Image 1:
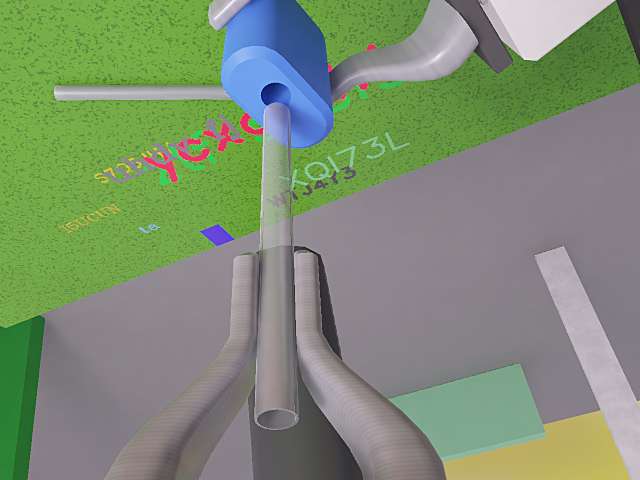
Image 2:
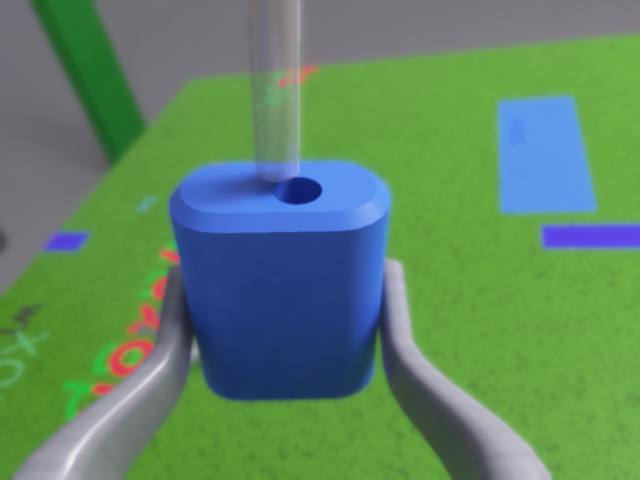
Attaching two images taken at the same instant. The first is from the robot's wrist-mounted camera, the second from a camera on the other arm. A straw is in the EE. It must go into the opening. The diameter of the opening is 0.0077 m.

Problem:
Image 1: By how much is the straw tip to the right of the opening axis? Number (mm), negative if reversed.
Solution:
0.3
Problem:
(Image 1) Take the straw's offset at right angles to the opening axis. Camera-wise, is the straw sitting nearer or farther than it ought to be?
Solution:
farther
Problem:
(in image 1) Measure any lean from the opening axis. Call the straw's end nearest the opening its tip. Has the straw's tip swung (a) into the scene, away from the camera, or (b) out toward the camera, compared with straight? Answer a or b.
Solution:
a
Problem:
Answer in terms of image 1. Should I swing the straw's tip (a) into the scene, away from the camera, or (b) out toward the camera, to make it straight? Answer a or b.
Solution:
b
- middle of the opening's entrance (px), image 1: [276, 95]
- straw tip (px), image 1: [277, 114]
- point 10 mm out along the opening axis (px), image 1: [275, 119]
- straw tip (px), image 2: [277, 169]
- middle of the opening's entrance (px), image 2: [297, 190]
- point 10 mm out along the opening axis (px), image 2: [295, 131]
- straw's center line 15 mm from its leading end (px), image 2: [274, 77]
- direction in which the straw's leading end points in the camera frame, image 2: [-0.03, 0.76, 0.65]
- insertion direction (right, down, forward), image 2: [0.00, 0.78, 0.63]
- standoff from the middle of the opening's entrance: 2.4 mm
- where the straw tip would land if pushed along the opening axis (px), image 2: [277, 182]
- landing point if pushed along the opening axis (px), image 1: [277, 108]
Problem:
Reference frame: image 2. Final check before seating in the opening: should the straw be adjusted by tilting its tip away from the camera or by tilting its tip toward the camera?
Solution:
It should be adjusted by tilting its tip 2° toward the camera.
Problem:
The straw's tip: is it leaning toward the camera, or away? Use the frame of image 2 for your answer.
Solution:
away
